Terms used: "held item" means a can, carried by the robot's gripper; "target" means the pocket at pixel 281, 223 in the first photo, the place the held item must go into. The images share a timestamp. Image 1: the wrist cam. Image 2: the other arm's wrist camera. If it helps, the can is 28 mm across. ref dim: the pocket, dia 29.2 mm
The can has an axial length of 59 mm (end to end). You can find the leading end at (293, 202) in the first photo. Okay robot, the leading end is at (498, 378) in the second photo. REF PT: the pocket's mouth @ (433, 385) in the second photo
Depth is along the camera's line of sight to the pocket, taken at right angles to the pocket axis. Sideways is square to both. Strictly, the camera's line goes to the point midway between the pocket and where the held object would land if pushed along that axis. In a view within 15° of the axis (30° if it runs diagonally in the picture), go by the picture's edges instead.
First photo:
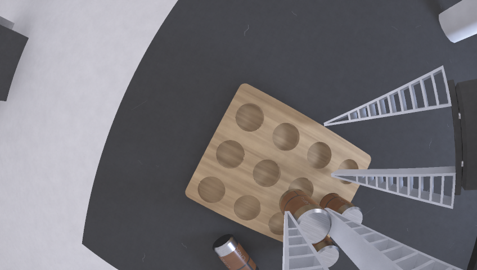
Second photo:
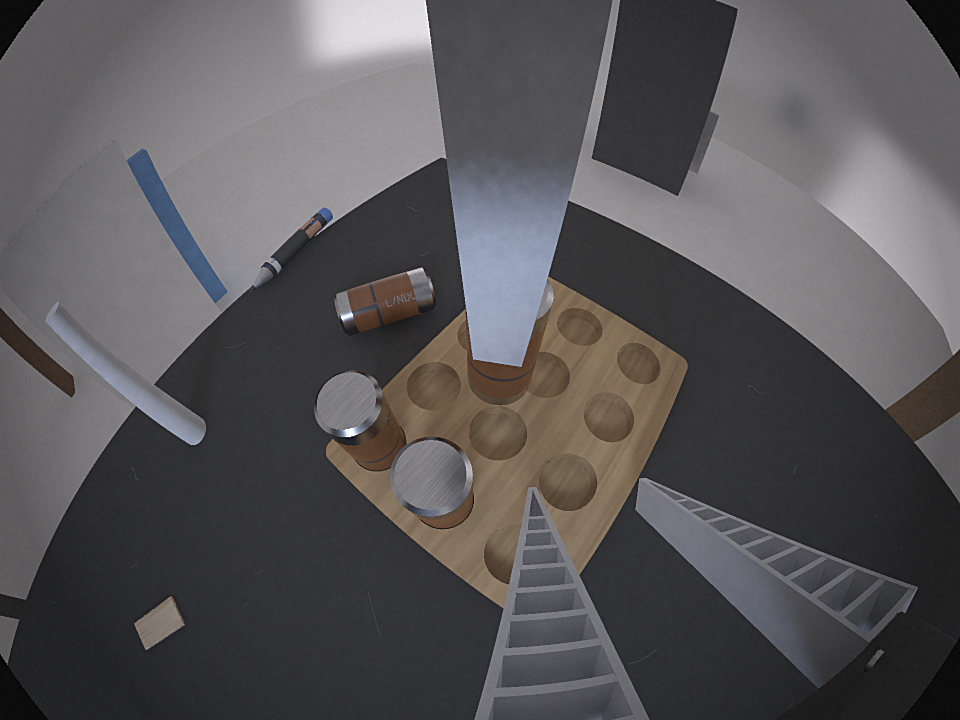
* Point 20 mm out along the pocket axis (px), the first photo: (285, 231)
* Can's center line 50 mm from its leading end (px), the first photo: (309, 223)
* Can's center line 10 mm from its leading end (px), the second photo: (500, 367)
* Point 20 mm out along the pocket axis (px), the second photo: (429, 365)
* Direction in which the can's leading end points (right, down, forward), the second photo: [0.00, 0.54, 0.84]
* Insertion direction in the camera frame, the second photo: [0.00, 0.54, 0.84]
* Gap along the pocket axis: 26.0 mm
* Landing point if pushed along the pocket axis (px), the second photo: (495, 403)
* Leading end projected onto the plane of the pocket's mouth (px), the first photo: (286, 194)

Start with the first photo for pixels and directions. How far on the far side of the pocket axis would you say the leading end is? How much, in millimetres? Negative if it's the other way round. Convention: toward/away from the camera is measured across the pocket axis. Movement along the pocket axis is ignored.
-26.8

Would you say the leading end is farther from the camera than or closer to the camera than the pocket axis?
Closer

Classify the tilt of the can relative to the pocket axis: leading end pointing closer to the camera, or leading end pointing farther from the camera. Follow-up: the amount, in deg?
0.0°

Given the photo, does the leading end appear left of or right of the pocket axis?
Right

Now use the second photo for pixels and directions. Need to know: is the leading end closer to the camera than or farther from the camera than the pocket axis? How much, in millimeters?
Closer, 12.4 mm

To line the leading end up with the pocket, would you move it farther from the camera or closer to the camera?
Farther
